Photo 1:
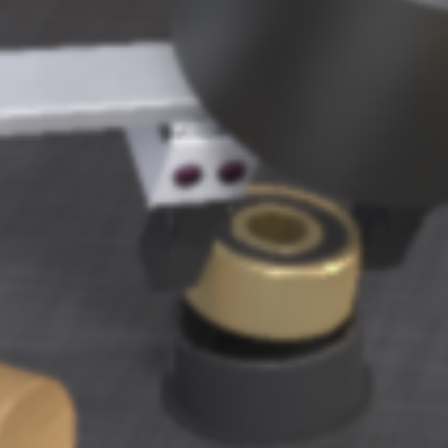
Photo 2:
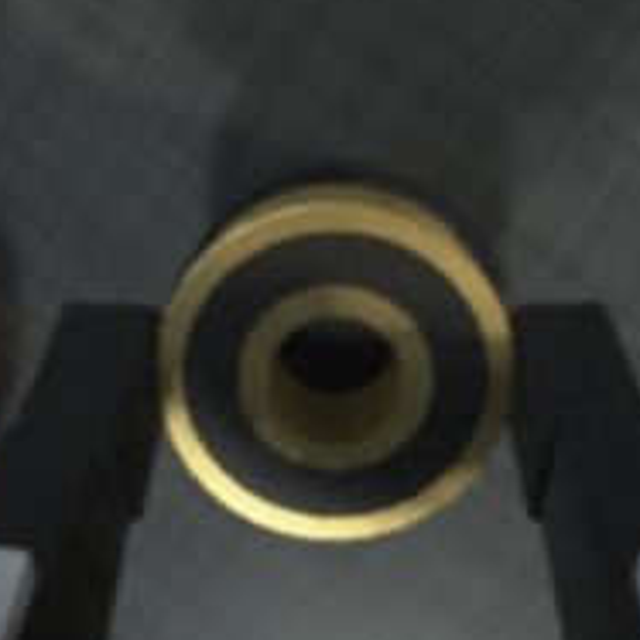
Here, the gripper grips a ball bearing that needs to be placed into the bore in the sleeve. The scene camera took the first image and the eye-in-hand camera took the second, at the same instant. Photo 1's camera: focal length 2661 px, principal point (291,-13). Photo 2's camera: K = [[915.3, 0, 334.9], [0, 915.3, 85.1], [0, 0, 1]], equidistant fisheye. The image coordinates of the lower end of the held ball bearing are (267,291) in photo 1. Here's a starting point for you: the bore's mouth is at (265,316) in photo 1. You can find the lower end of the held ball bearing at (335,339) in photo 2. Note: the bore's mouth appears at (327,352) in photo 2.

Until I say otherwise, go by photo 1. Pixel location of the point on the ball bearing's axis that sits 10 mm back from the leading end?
(274,245)
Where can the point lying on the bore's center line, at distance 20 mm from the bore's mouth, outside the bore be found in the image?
(262,220)
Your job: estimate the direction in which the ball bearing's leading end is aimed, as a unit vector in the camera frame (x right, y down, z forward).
[-0.14, 0.90, 0.41]
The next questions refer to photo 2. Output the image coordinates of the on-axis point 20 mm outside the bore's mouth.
(294,394)
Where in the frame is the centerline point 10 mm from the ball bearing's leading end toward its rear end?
(335,369)
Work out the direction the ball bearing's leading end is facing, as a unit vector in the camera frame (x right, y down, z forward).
[0.00, 0.00, 1.00]
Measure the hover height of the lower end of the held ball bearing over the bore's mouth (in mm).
3.9
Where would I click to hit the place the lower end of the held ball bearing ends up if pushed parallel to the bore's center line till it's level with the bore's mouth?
(340,333)
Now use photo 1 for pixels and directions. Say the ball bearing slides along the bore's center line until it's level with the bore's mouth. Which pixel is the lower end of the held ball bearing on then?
(268,309)
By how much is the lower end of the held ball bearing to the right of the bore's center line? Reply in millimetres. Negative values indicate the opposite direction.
+0.5
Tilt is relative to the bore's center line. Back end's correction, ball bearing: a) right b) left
b
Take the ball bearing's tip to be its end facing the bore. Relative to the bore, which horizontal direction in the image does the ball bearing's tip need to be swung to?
Right
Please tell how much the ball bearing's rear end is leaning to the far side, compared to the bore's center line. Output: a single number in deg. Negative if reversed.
-2.9
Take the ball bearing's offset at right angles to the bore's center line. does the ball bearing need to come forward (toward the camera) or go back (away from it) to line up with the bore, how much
forward, 2.4 mm
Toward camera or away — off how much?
2.4 mm away from the camera.
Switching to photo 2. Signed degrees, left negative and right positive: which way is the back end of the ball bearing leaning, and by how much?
+7.4°
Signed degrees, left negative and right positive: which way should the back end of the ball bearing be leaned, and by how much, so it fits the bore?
-7.4°
